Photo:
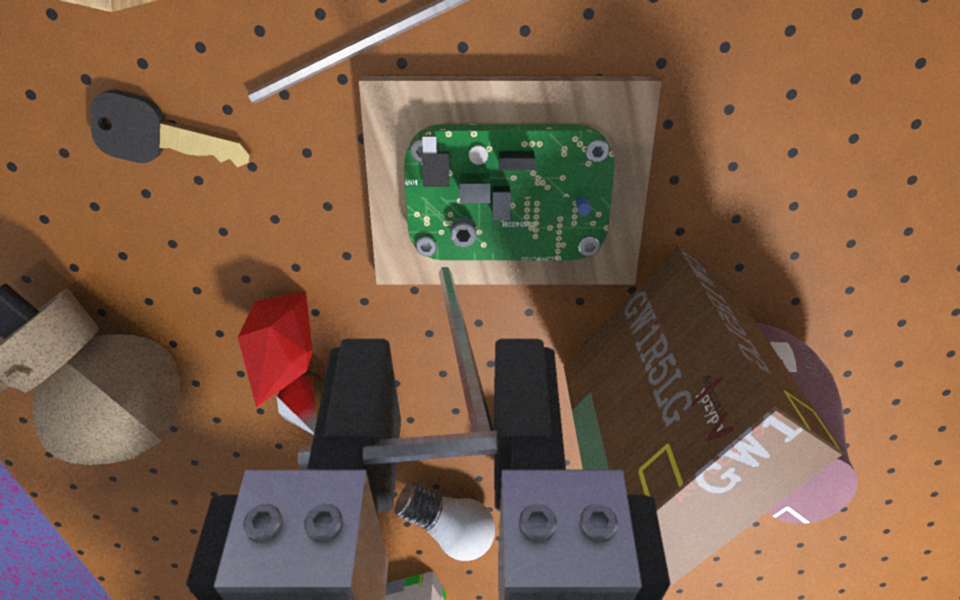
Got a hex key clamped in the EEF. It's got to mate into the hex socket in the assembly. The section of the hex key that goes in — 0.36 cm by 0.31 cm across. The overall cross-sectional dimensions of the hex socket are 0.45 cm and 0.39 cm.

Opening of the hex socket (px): (463, 235)
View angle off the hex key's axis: 20°
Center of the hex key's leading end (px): (444, 272)
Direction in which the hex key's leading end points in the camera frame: [-0.13, -0.37, 0.92]

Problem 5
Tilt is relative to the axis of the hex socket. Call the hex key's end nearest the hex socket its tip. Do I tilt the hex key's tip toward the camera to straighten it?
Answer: Yes.

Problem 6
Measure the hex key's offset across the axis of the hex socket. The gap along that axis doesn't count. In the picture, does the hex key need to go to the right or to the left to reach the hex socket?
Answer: It needs to go to the right.

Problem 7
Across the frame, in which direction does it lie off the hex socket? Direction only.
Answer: left
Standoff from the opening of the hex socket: 15.6 mm

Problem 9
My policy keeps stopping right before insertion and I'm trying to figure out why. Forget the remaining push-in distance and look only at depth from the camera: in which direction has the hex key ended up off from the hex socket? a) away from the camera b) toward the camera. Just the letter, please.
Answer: a

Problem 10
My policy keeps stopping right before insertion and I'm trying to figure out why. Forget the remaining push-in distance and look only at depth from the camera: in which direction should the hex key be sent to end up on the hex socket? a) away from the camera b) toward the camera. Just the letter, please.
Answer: b
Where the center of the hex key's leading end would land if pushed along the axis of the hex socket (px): (447, 247)
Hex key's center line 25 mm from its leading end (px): (453, 306)
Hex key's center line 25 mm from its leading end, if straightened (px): (440, 319)

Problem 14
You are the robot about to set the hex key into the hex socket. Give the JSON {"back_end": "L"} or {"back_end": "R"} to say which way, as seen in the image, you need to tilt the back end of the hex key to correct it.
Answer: {"back_end": "L"}

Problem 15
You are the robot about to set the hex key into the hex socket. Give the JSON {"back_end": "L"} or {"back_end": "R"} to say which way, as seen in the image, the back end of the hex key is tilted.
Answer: {"back_end": "R"}
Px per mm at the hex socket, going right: 3.4
